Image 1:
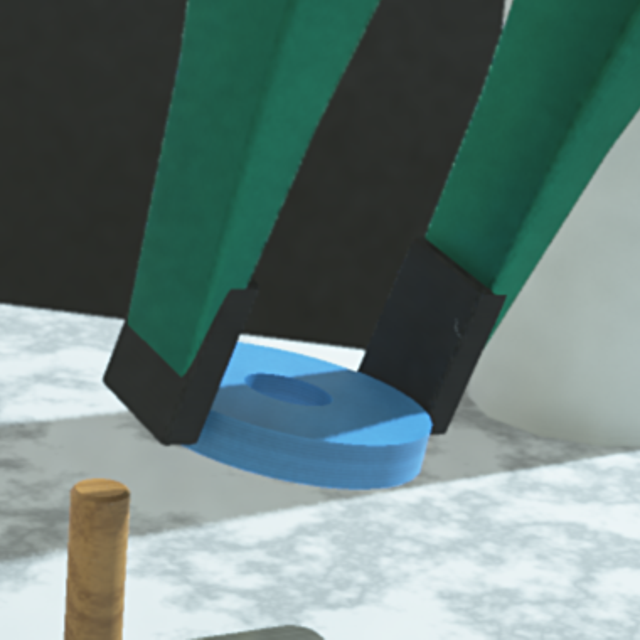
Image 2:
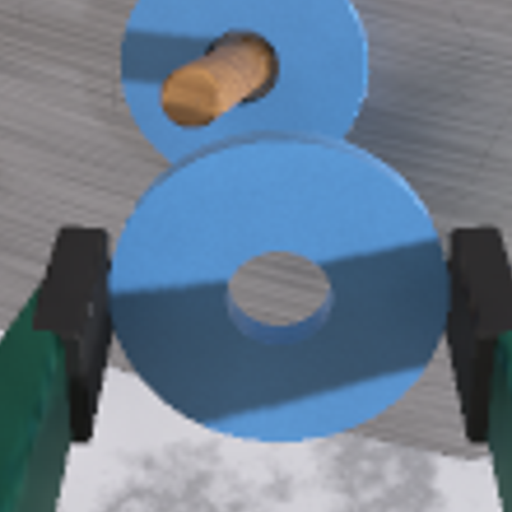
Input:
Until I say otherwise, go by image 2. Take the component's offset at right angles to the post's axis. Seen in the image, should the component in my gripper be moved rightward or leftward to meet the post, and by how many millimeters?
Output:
Leftward, 16.1 mm
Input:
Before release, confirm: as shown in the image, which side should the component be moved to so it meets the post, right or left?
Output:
Left
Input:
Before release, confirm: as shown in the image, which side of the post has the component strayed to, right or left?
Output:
Right
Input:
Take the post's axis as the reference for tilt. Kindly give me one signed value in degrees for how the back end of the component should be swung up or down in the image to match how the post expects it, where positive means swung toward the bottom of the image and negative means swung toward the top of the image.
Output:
-5°
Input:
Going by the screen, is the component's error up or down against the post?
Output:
The error is down on the screen.
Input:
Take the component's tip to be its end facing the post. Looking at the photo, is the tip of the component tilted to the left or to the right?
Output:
To the left.
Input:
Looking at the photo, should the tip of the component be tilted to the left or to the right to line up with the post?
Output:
To the right.
